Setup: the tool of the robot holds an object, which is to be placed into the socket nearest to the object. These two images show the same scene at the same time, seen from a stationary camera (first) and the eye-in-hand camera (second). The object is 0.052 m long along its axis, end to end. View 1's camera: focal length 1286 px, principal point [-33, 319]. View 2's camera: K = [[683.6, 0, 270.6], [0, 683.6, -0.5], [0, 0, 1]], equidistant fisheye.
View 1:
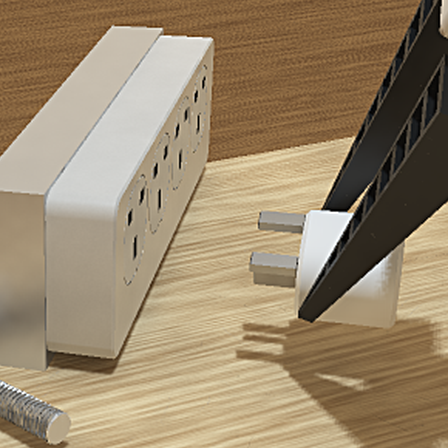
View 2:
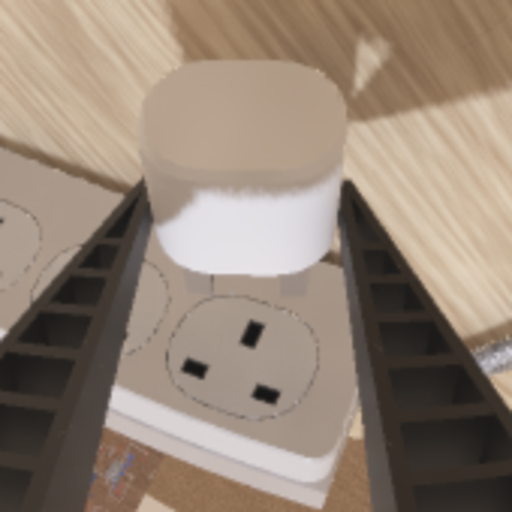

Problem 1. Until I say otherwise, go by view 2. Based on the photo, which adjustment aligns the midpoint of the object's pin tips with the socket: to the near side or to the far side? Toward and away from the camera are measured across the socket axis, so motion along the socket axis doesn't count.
near side
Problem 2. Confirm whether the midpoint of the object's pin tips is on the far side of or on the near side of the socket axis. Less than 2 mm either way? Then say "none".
far side
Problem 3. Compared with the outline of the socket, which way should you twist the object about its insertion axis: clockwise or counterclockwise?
Twist it clockwise.
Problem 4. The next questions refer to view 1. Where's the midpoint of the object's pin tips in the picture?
[254, 258]
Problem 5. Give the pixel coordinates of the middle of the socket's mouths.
[135, 229]
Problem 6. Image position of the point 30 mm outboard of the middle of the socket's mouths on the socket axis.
[215, 237]
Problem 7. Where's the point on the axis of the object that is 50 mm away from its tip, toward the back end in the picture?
[394, 272]
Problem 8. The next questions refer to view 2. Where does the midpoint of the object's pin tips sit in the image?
[248, 256]
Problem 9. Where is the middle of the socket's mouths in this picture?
[242, 354]
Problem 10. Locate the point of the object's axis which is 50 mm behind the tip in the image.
[242, 117]
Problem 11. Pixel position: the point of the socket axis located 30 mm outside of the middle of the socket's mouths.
[239, 308]
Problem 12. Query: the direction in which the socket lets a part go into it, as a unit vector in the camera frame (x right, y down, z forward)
[0.00, 0.81, 0.59]
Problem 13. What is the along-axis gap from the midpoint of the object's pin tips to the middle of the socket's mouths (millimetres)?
45 mm
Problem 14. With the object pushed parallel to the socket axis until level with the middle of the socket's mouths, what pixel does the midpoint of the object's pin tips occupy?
[251, 333]
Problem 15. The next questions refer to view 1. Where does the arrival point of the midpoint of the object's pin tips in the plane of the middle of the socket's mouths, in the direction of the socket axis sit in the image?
[135, 247]
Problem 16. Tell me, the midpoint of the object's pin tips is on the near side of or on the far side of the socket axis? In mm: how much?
far side, 3 mm
